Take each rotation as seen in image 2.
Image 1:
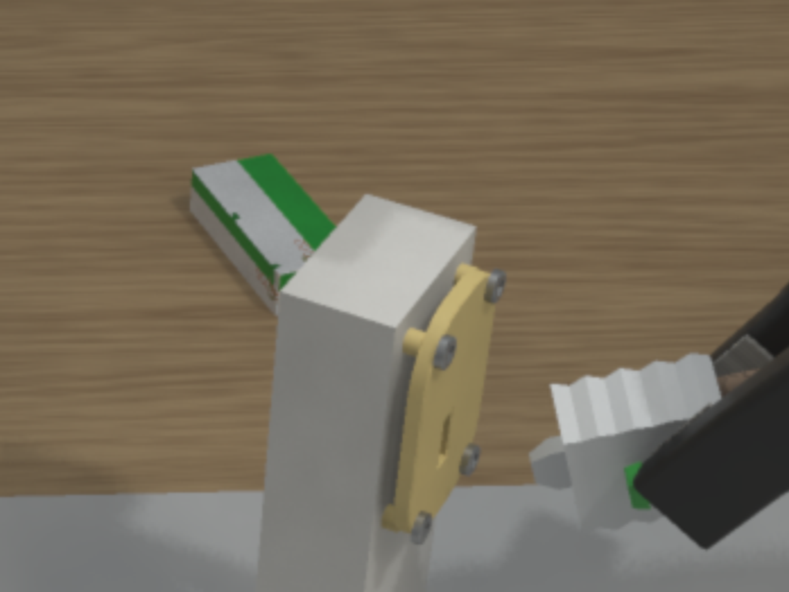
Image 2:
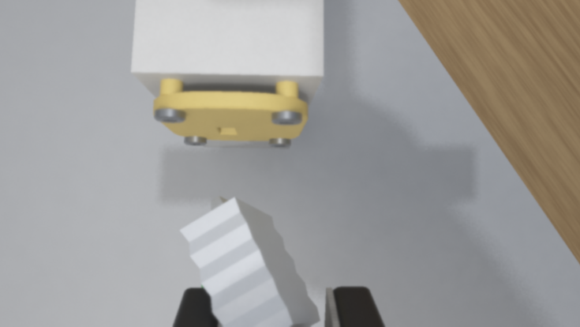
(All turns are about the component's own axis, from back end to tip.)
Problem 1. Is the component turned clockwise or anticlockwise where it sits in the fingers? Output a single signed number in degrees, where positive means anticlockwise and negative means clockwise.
+20.2
